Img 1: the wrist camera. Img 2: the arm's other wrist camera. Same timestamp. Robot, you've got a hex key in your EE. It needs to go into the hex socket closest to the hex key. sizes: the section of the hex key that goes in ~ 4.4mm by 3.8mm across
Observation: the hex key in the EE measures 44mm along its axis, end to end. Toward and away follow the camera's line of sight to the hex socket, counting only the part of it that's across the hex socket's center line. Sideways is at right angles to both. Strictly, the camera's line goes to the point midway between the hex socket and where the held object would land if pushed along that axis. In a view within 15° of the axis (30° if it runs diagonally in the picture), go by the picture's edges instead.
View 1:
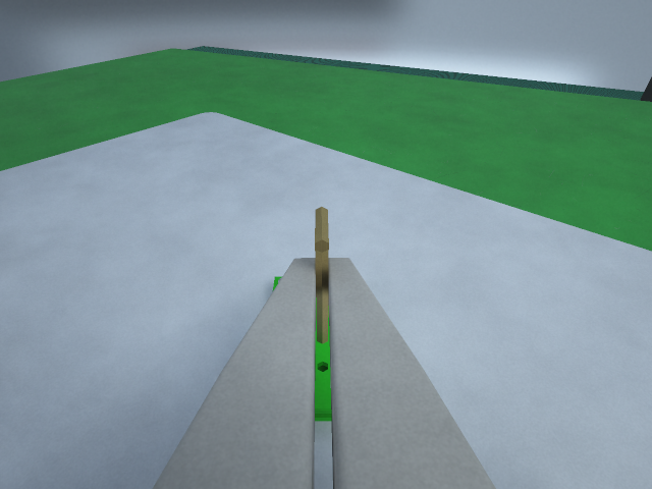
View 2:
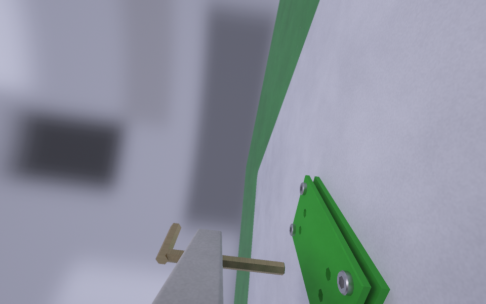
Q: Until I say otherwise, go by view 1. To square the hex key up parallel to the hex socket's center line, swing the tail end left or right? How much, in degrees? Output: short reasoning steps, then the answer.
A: Tip at [322, 339]
30 mm back along its center line: [322, 274]
If it were straight, that would be at [322, 274]
The difference has a component of 0.0 px right
At about 3.39 px/mm, that's 0.0 / 3.39 = 0.0 mm
Its tail end leans asin(0.0 / 30) = 0° that way
So: 0°
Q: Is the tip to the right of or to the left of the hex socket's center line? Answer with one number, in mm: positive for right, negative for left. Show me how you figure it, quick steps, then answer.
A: Tip at [322, 339], hex socket at [322, 366]
Gap along the axis ≈ 16.0 mm
Pushed straight in, it lands at [322, 366]
Its miss has a component of 0.0 px left
Scale that way ≈ 2.69 px/mm
Offset = 0.0 / 2.69 = 0.0 mm
So: 0.0
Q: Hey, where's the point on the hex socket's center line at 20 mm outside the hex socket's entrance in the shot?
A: [322, 331]
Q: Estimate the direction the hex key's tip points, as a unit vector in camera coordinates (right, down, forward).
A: [0.00, 0.79, 0.61]
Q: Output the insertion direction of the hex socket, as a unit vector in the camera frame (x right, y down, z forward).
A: [0.00, 0.80, 0.61]
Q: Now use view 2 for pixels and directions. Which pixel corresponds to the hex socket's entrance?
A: [328, 274]
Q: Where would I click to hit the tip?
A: [283, 268]
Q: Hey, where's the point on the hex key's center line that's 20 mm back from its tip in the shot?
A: [227, 262]
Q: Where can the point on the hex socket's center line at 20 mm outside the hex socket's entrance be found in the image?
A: [272, 267]
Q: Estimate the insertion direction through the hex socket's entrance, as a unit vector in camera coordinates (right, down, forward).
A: [0.99, 0.13, 0.03]
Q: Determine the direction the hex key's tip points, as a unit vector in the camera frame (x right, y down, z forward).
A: [0.99, 0.13, 0.03]
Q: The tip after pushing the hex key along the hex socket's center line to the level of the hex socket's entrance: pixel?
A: [328, 274]
